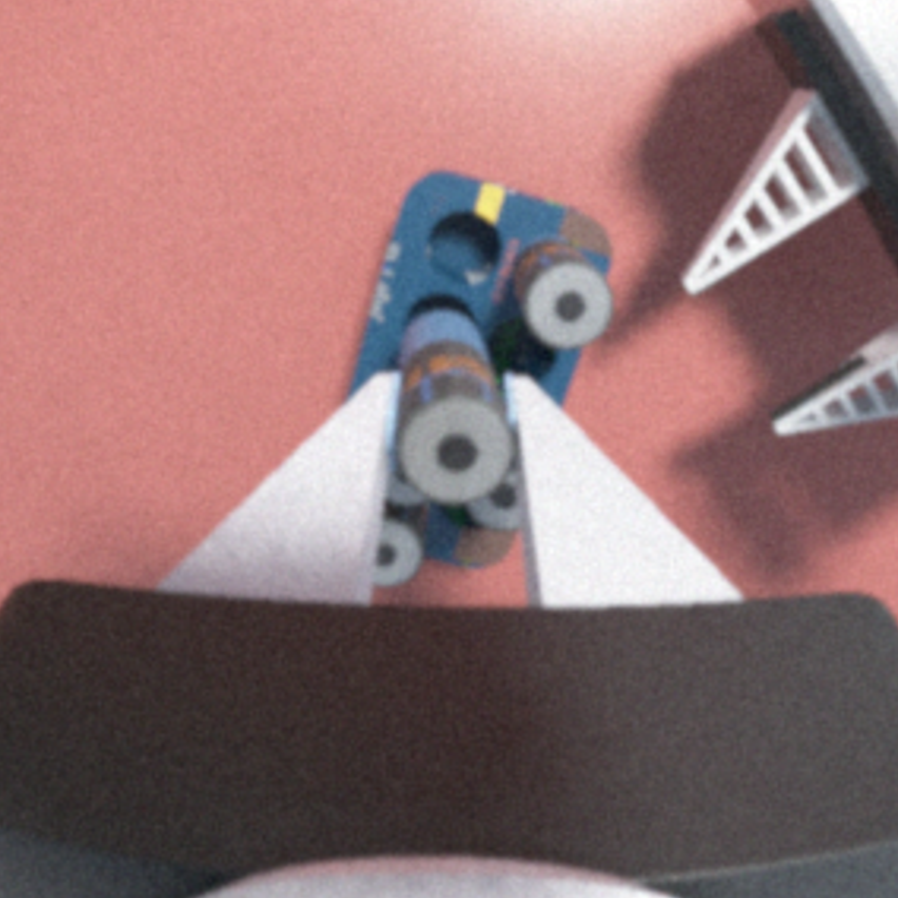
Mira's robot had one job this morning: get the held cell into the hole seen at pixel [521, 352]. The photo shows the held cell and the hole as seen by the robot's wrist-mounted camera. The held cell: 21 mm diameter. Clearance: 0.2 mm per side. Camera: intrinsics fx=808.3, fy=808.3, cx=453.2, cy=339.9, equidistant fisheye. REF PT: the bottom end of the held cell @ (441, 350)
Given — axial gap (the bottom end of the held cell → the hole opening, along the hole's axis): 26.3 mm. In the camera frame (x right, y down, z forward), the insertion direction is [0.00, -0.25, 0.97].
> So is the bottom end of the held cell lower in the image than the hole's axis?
No
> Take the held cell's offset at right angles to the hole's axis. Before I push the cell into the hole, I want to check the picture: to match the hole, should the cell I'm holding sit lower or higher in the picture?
lower
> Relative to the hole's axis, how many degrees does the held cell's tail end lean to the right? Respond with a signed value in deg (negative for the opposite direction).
3
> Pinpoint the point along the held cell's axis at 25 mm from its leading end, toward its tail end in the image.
(445, 378)
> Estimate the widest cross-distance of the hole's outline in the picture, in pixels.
73
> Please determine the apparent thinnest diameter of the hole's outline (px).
70
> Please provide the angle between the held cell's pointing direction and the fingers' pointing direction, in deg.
11
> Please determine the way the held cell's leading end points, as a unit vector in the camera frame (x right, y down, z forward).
[-0.05, -0.24, 0.97]
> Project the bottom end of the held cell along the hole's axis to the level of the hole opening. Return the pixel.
(443, 326)
